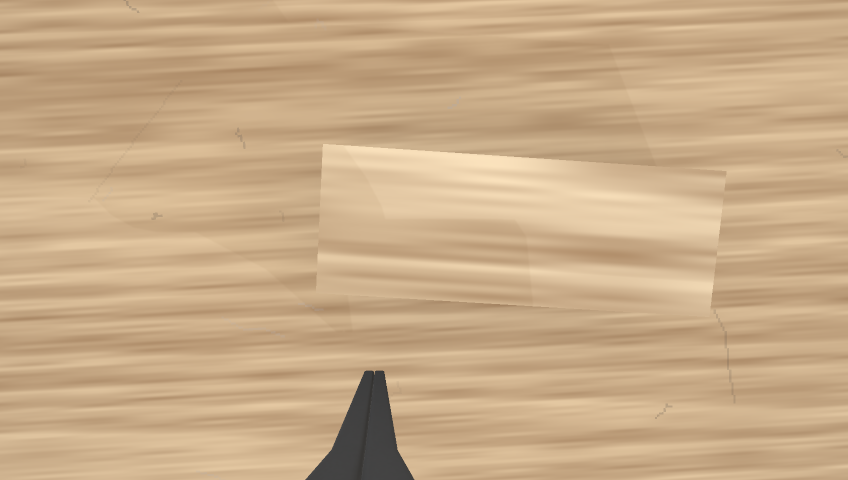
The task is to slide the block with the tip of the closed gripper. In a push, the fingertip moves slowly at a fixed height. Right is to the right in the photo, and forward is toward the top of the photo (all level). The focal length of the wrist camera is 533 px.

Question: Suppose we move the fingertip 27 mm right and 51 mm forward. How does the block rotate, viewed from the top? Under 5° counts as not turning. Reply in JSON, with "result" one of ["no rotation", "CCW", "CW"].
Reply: {"result": "CW"}

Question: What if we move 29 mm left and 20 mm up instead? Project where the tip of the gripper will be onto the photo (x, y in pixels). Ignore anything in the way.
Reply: [233, 430]

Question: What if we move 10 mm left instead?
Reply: [335, 394]

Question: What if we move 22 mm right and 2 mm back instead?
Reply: [460, 399]

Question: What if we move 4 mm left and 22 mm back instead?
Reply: [361, 475]

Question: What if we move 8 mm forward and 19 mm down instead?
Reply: [380, 340]
